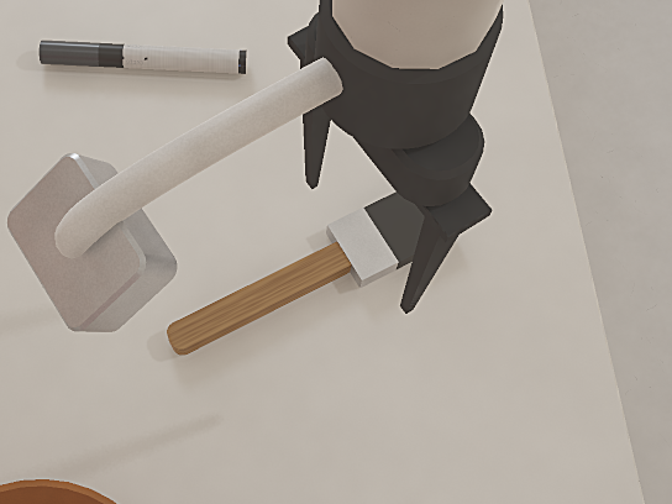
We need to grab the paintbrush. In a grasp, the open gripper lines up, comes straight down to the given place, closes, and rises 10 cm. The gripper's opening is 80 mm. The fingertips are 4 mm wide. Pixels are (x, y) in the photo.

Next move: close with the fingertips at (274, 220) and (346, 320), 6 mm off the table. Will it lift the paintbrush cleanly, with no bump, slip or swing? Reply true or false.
true
